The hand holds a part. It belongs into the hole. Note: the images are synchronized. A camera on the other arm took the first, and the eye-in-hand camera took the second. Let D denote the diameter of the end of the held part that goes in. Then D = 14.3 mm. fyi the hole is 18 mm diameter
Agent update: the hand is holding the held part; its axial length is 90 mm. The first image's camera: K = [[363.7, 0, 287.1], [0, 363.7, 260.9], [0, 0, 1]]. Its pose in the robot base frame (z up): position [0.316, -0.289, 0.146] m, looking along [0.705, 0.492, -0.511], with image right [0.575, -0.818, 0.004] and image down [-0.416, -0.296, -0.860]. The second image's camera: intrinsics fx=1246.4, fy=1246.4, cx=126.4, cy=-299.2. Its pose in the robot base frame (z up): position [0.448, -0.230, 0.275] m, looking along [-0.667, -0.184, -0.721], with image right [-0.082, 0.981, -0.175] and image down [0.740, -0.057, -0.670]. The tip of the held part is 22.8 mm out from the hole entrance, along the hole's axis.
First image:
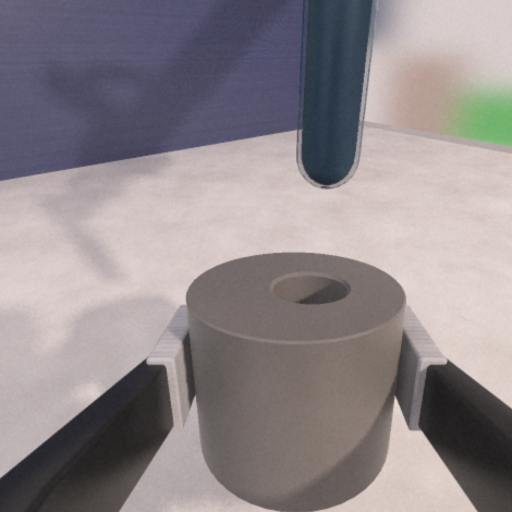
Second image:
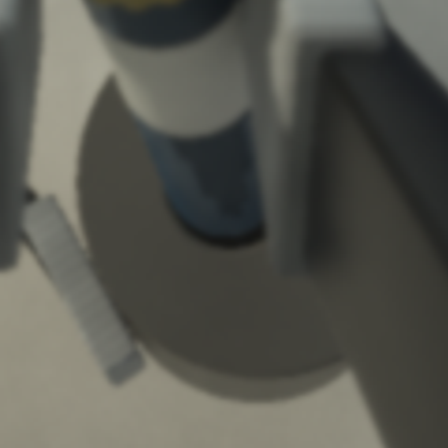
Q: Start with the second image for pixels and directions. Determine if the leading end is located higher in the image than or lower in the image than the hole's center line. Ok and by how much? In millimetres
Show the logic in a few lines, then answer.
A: Leading end at (227, 188), hole at (229, 181)
Gap along the axis ≈ 22.8 mm
Pushed straight in, it lands at (228, 224)
Its miss has a component of 42.7 px toward the bottom of the picture
Scale that way ≈ 7.41 px/mm
Offset = 42.7 / 7.41 = 5.8 mm
So: lower, 5.8 mm

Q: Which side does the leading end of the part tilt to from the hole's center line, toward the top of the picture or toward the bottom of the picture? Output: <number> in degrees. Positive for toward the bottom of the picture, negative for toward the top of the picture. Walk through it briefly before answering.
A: Leading end at (227, 188)
50 mm back along its center line: (183, 40)
If it were straight, that would be at (225, 69)
The difference has a component of 29.9 px toward the top of the picture
At about 10.6 px/mm, that's 29.9 / 10.6 = 2.8 mm
Its tail end leans asin(2.8 / 50) = 3° that way, so its leading end points toward the bottom of the picture
So: 3

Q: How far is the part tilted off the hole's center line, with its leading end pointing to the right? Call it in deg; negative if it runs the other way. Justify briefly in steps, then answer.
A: Leading end at (227, 188)
50 mm back along its center line: (183, 40)
If it were straight, that would be at (225, 69)
The difference has a component of 41.0 px to the left
At about 10.7 px/mm, that's 41.0 / 10.7 = 3.8 mm
Its tail end leans asin(3.8 / 50) = 4° that way, so its leading end points to the right
So: 4
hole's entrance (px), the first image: (310, 286)
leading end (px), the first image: (325, 187)
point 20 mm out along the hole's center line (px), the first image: (311, 203)
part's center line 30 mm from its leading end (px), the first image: (337, 37)
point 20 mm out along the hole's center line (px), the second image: (229, 146)
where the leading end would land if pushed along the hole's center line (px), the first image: (322, 279)
